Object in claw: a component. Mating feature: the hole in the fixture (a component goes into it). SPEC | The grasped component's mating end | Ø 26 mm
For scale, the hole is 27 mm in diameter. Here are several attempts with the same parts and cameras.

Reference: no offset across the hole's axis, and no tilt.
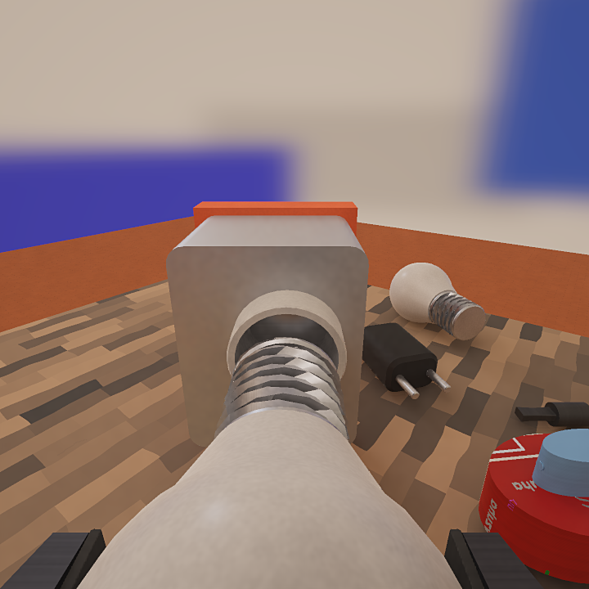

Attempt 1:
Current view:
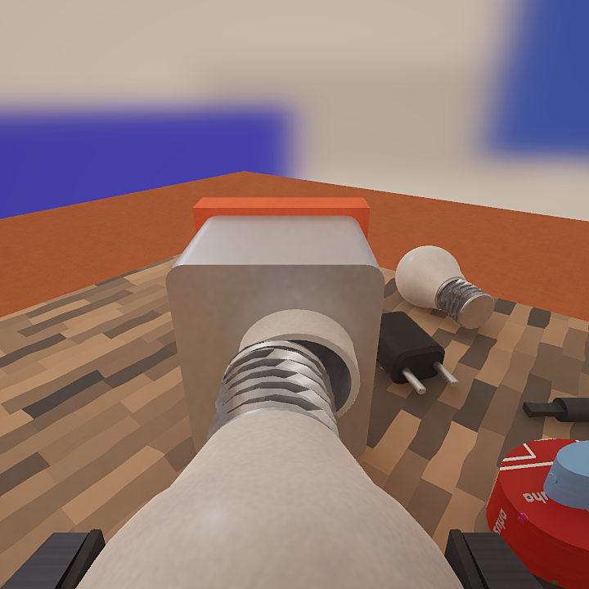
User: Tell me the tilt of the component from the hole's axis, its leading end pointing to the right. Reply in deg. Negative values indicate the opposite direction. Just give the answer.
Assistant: -2

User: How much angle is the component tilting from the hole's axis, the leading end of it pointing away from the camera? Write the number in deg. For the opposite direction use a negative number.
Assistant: 6

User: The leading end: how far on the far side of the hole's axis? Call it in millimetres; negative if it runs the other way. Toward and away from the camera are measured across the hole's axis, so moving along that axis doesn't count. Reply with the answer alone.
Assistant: -2
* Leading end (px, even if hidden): [276, 384]
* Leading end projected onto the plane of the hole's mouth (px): [276, 378]
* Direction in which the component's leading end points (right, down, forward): [-0.04, -0.37, 0.93]
